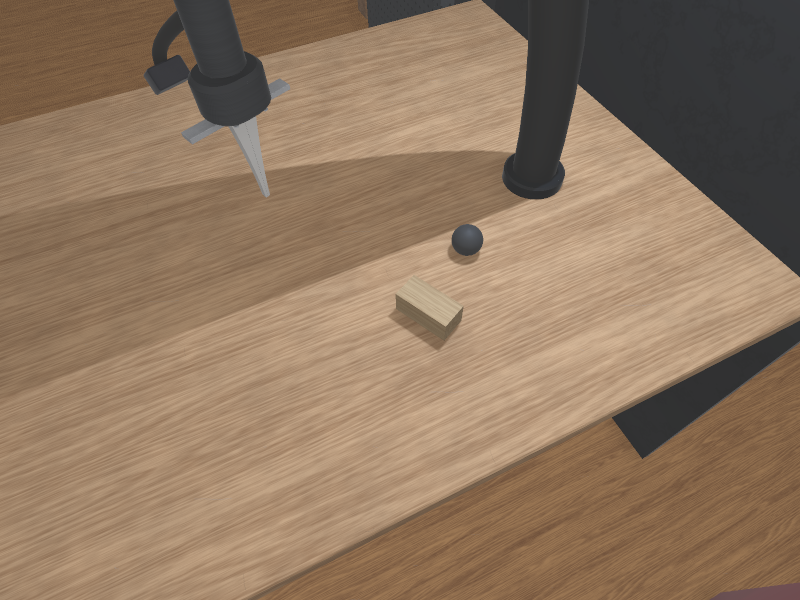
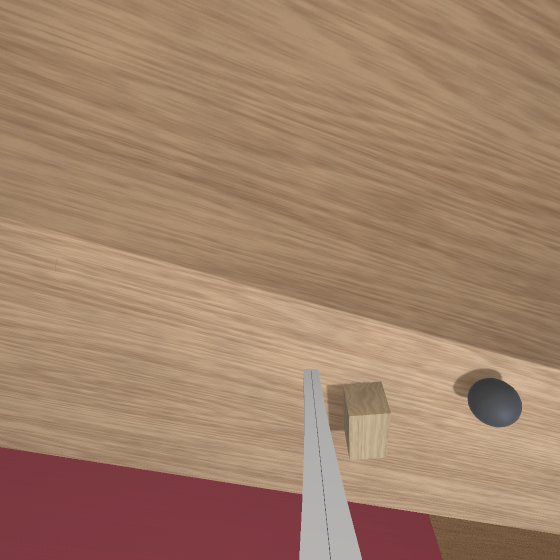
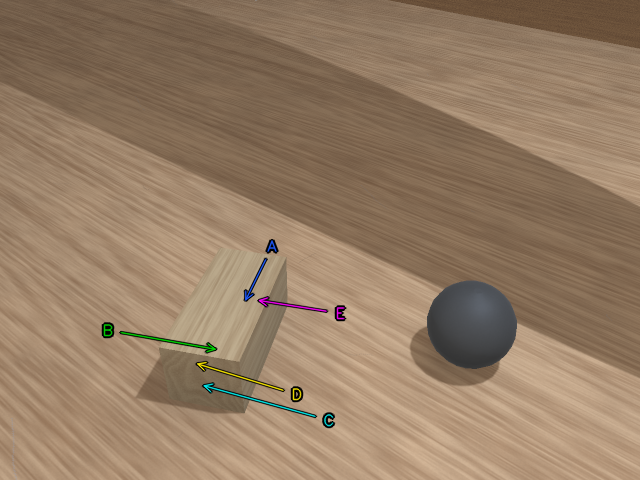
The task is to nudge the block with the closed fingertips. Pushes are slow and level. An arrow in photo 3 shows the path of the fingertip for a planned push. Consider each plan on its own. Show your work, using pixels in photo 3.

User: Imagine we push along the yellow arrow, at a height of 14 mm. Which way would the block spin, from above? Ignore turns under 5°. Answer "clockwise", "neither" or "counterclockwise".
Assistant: Center of mass: [231, 323]
Path: [283, 390] to [197, 363]
Looking along the push, its line passes 27 mm left of the center of mass.
Pushing on the left turns it clockwise.
Answer: clockwise

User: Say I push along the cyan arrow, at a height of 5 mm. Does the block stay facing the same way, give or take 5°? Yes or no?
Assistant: Center of mass: [231, 323]
Path: [315, 416] to [204, 385]
Looking along the push, its line passes 30 mm left of the center of mass.
Pushing on the left turns it clockwise.
Answer: No
